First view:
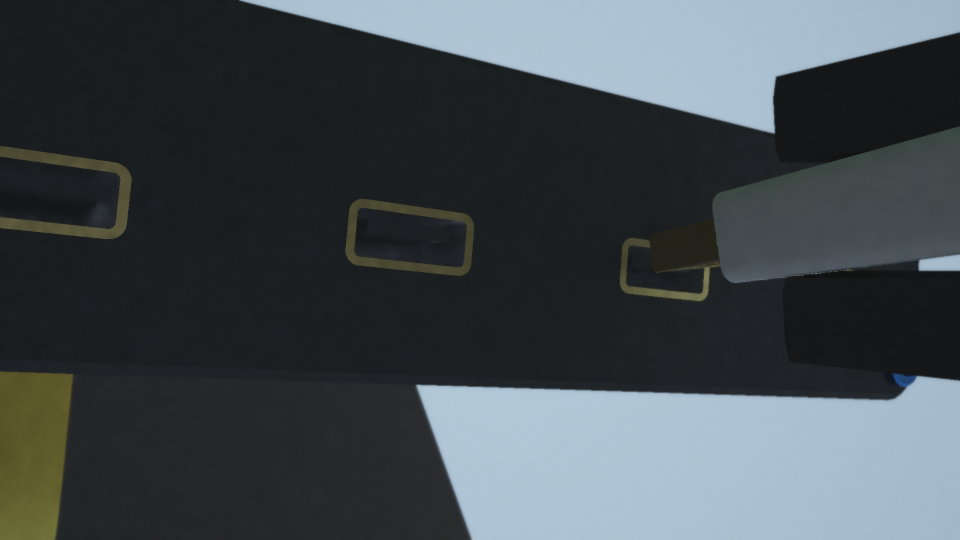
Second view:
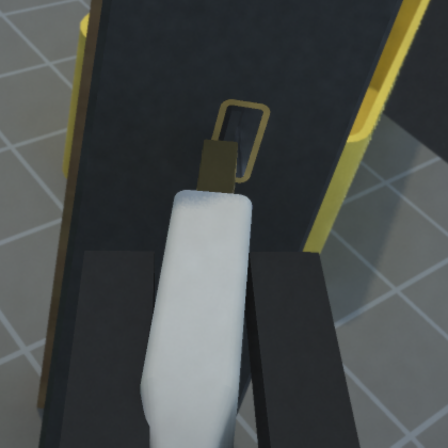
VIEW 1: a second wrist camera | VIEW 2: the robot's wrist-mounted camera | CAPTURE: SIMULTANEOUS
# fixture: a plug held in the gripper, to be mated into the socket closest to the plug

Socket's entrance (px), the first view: (666, 270)
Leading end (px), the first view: (688, 250)
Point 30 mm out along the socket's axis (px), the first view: (883, 267)
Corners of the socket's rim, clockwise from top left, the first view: (628, 244), (705, 255), (702, 294), (625, 285)
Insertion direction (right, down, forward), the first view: [-0.47, 0.01, 0.88]
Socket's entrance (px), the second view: (235, 142)
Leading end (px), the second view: (219, 174)
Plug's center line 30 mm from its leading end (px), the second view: (197, 352)
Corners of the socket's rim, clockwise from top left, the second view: (227, 104), (264, 109), (242, 178), (208, 173)
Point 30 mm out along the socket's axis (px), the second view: (246, 310)
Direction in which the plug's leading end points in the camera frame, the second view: [0.12, -0.63, 0.77]
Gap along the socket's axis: 5.5 mm
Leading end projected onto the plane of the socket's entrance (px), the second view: (218, 148)
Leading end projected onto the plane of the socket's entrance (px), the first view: (658, 251)

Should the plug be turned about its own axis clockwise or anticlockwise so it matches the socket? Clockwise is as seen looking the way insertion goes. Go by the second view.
Clockwise

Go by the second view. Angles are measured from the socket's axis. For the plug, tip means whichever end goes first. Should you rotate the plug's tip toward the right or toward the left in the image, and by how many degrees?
Toward the left, 6°

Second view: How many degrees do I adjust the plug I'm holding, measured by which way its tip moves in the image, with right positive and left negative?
-6°

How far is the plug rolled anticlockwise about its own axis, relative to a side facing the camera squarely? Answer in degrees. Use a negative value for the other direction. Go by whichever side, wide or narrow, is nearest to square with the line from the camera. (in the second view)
3

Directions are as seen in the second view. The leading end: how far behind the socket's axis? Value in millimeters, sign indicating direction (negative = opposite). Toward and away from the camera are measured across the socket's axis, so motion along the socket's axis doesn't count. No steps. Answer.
0.9

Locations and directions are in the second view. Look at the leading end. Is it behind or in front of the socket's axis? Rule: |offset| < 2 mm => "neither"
neither

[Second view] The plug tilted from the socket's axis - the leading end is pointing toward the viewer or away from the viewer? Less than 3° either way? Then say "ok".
ok

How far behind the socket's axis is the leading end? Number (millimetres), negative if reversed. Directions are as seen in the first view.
-1.3

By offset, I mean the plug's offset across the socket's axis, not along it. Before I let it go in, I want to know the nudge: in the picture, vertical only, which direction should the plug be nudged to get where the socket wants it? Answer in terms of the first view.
Down

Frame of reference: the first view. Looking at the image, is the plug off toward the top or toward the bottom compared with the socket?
It's off toward the top of the image.
